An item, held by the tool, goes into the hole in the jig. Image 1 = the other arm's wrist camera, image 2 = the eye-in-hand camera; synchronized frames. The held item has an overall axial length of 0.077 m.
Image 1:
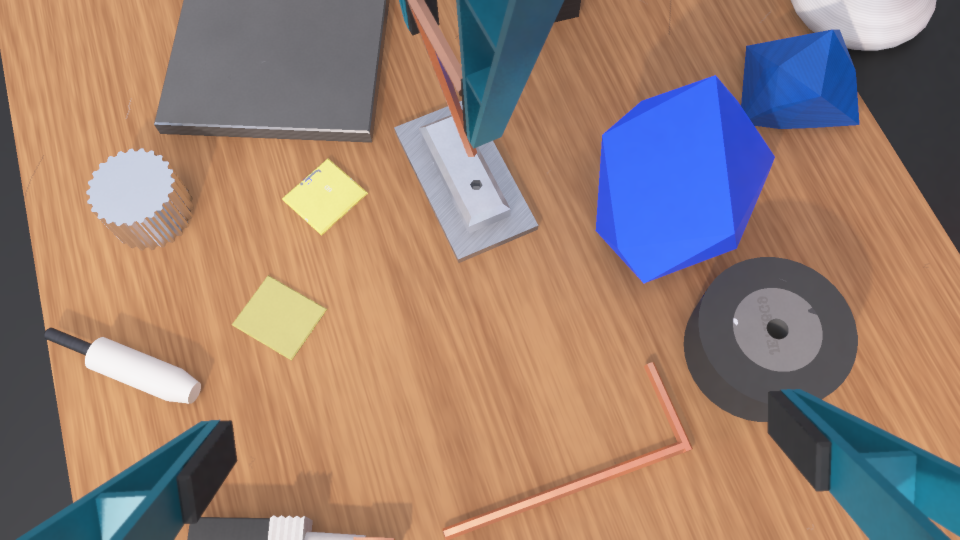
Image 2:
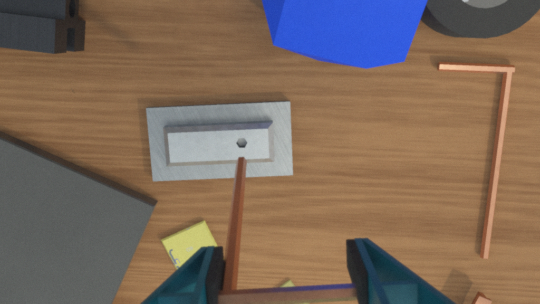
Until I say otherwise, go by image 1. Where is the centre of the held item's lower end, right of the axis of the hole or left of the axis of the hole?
left
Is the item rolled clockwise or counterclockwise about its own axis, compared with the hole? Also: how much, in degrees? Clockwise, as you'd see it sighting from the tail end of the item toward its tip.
counterclockwise, 1°
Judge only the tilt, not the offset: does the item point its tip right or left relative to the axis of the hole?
right
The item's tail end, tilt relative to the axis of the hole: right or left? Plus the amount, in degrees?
left, 8°
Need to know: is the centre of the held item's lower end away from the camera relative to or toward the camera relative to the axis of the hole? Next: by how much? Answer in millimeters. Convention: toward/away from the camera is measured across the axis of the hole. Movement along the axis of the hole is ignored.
toward, 1.6 mm
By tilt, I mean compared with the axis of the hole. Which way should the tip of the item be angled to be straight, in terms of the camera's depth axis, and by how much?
Toward the camera, 4°
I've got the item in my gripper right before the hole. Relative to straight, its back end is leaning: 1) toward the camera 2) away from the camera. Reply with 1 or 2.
1
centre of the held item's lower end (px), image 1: (471, 152)
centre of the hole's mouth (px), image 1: (476, 184)
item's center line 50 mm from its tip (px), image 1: (437, 62)
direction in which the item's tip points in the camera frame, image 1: [0.16, 0.31, 0.94]
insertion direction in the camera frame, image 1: [0.02, 0.38, 0.92]
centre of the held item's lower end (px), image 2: (241, 160)
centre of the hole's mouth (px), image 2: (241, 142)
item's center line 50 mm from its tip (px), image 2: (233, 236)
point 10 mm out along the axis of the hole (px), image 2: (240, 148)
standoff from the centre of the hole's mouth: 23.2 mm
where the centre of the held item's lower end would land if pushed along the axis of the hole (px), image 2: (244, 146)
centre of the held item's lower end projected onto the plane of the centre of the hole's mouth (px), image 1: (473, 189)
